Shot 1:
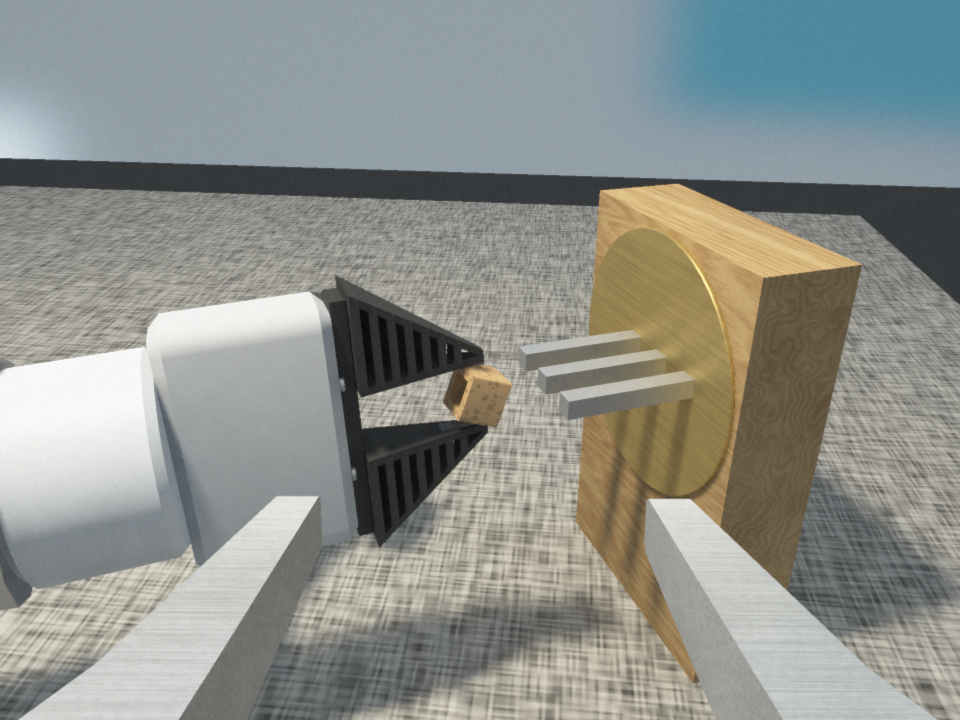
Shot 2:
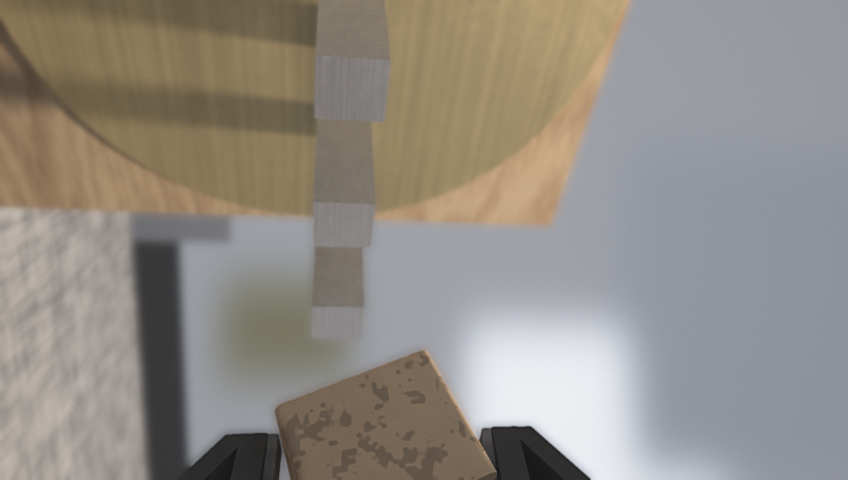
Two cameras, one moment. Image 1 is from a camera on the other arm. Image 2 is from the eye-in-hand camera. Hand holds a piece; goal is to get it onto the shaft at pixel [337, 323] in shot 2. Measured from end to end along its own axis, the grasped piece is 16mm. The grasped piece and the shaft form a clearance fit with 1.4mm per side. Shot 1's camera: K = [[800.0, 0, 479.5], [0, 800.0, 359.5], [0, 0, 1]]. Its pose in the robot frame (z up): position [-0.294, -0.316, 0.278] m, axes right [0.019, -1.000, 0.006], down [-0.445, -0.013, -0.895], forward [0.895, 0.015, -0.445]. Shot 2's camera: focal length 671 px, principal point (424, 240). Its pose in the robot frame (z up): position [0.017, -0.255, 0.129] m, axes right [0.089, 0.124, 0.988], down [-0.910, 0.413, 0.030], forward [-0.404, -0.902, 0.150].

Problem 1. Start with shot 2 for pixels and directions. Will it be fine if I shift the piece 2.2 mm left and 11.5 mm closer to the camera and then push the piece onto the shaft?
No. That move goes the wrong way. Tilt the piece's back end 21° left, pivoting on its leading end. Roll it 5° clockwise, as seen from its back end. Shift the piece 2.2 mm left and 11.5 mm farther from the camera. Then push it straight on.
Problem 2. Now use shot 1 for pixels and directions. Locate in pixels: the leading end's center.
(495, 396)
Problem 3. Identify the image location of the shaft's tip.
(563, 405)
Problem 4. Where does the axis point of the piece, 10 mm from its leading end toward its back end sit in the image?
(471, 392)
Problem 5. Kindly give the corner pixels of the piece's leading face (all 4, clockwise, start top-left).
(493, 366), (513, 383), (497, 428), (479, 409)
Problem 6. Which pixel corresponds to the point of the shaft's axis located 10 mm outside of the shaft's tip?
(538, 410)
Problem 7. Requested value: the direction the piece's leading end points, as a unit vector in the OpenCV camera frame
[0.87, 0.19, 0.45]
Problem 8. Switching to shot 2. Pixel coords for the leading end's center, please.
(354, 414)
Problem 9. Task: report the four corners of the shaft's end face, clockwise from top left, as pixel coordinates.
(311, 306), (365, 307), (361, 339), (310, 339)
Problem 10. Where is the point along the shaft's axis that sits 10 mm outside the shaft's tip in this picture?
(337, 379)
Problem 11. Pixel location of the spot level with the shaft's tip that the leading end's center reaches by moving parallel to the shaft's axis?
(352, 272)
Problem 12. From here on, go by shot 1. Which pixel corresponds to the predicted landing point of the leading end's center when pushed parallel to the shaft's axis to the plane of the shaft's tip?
(551, 387)
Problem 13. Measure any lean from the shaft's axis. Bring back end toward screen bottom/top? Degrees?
Toward screen bottom, 18°
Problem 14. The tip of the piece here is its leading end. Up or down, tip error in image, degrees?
Down 18°
